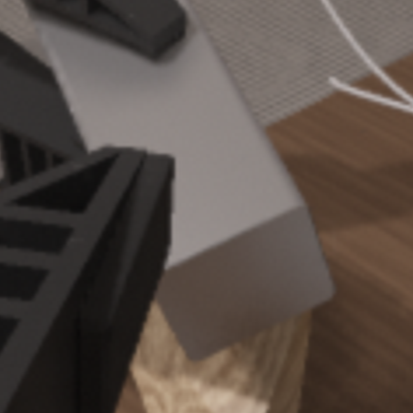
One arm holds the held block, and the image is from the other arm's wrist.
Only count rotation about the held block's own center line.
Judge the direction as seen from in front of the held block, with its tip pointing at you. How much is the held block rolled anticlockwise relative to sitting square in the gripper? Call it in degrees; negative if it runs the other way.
+16

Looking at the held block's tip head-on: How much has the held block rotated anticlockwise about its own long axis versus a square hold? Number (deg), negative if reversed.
+16

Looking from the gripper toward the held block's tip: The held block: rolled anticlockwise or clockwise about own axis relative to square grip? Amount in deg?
16 degrees clockwise
